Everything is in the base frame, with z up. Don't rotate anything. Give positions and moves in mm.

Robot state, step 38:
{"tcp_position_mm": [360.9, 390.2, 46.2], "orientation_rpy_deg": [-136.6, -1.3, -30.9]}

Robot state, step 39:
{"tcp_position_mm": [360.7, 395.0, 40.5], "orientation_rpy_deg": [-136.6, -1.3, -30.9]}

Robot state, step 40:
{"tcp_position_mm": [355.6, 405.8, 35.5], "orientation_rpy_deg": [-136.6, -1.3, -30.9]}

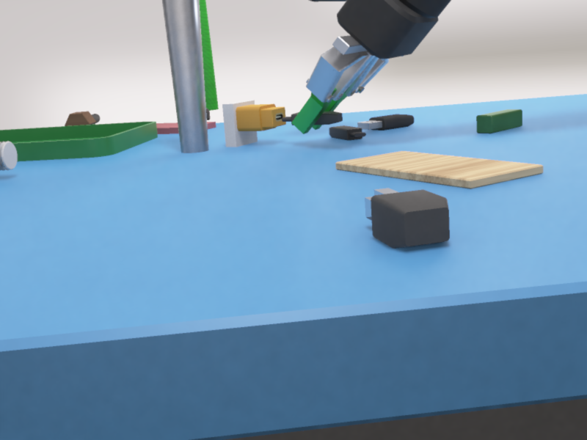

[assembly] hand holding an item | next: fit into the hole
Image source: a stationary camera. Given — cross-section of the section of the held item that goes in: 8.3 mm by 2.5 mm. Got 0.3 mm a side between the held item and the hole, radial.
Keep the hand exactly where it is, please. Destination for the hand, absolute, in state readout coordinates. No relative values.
[355.6, 405.8, 35.5]

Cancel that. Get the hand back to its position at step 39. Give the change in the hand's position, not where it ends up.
[5.1, -10.8, 5.0]
